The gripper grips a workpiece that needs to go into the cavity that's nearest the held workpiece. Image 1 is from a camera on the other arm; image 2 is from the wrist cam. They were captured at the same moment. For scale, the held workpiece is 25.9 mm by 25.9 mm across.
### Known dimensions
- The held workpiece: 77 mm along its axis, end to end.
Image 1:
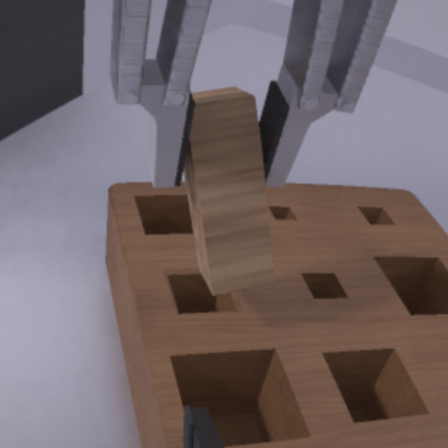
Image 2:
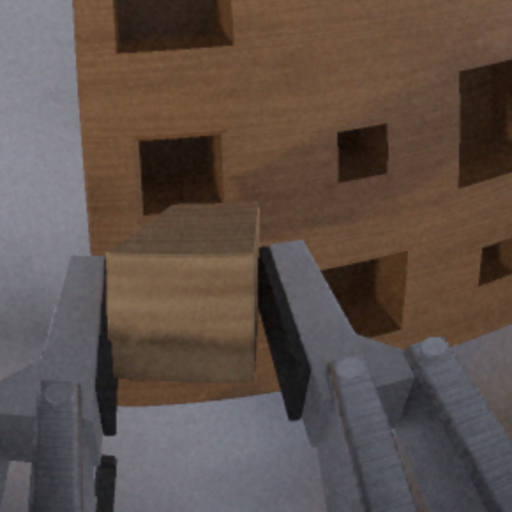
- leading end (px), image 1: [235, 276]
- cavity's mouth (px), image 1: [202, 289]
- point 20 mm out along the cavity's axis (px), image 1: [208, 254]
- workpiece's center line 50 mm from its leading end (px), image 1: [221, 162]
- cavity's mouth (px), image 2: [182, 177]
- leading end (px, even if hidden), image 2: [216, 243]
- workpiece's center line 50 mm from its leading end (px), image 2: [197, 284]
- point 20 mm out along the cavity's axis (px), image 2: [188, 198]
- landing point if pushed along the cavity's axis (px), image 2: [208, 218]
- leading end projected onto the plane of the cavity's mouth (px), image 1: [227, 312]
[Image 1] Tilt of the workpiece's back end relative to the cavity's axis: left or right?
left
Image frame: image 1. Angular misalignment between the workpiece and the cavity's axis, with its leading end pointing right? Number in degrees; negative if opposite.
17
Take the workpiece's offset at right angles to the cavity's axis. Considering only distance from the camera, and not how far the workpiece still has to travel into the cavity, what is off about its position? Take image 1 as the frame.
It is too close to the camera
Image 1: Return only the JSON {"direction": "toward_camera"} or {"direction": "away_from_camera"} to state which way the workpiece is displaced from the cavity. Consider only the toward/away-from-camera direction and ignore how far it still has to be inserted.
{"direction": "toward_camera"}
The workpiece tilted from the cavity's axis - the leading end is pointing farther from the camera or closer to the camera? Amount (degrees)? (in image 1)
closer, 10°
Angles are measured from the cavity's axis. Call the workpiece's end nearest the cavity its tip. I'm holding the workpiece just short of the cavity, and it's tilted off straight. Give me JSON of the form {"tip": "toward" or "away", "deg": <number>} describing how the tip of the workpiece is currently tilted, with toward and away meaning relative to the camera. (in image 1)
{"tip": "toward", "deg": 10}
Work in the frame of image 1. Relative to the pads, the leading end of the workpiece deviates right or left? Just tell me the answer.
right
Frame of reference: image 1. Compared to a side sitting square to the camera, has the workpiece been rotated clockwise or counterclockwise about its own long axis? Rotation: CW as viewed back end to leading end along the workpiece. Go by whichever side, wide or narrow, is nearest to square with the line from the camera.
counterclockwise
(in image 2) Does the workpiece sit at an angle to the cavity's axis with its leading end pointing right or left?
right
